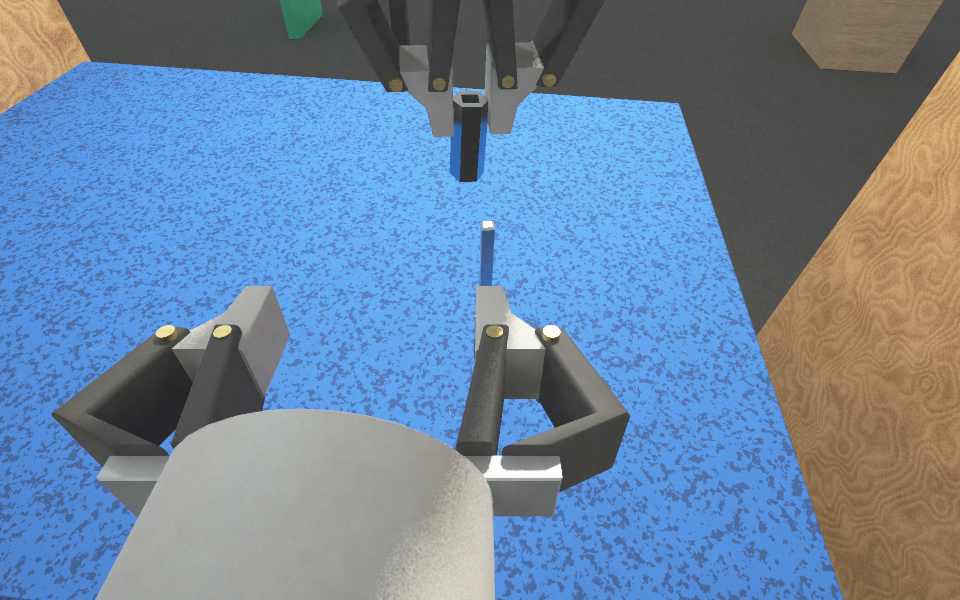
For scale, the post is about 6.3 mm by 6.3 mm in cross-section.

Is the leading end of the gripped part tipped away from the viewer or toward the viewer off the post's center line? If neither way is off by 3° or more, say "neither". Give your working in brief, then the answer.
If it were straight, the gripped part would be seen about 56° from end-on
It's seen about 55° from end-on
Its top leans 56 - 55 = 1° toward the viewer, so its leading end points away from the viewer
=> neither
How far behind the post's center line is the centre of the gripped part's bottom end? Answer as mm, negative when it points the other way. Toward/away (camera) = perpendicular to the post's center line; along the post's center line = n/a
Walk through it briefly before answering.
Leading end at (466, 173), post at (487, 224)
Gap along the axis ≈ 24.9 mm
Pushed straight on, it lands at (466, 218)
Its miss has a component of 5.8 px away from the viewer
Scale that way ≈ 1.33 px/mm
Offset = 5.8 / 1.33 = 4.4 mm
=> 4.4
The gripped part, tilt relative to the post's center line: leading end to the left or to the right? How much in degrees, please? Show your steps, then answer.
Leading end at (466, 173)
30 mm back along its center line: (469, 109)
If it were straight, that would be at (466, 108)
The difference has a component of 3.2 px to the right
At about 2.51 px/mm, that's 3.2 / 2.51 = 1.3 mm
Its top leans asin(1.3 / 30) = 2° that way, so its leading end points to the left
=> 2° left
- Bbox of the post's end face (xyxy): [481, 220, 493, 228]
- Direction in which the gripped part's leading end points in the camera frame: [-0.06, 0.65, 0.76]
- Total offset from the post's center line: 10.9 mm
